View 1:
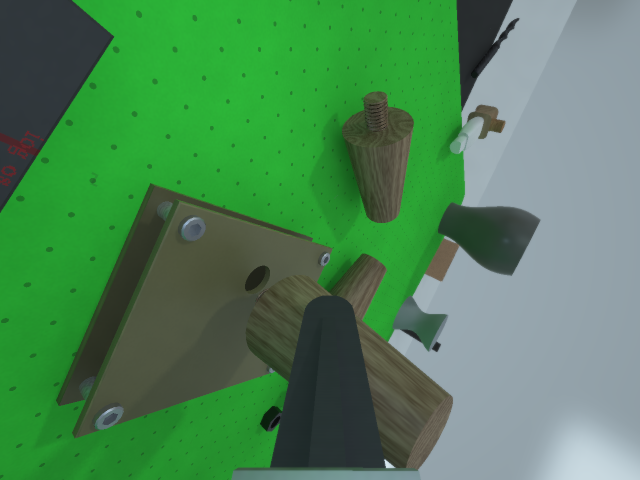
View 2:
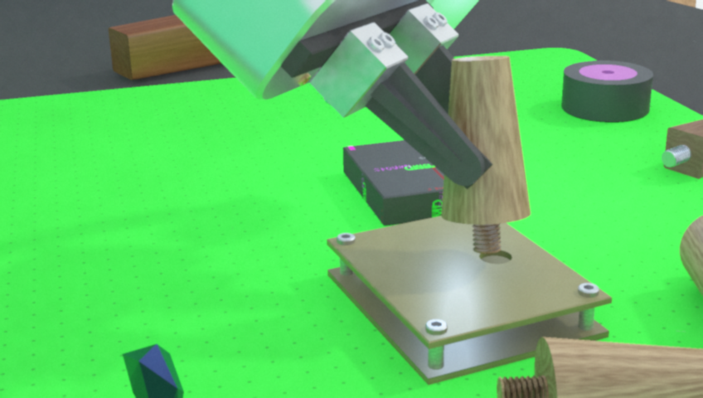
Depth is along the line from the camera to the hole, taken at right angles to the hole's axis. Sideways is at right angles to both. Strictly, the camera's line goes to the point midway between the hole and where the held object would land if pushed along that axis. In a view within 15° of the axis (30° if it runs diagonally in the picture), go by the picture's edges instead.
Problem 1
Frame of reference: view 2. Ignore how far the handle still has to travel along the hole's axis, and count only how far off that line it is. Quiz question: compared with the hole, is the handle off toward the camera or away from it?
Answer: Toward it
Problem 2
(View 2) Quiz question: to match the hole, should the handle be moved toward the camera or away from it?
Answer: Away from it
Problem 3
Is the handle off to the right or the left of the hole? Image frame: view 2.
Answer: It's off to the left.
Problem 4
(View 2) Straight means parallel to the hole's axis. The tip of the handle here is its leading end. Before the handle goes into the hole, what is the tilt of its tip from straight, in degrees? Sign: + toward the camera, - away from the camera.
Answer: +11°
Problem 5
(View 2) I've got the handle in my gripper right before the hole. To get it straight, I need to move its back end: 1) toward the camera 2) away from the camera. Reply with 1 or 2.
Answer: 1
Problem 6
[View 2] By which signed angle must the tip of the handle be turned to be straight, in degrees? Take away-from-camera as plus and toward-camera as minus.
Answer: +11°
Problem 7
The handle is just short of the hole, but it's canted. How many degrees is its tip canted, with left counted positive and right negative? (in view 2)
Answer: -4°
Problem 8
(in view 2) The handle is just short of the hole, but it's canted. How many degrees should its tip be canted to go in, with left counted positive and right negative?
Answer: +4°
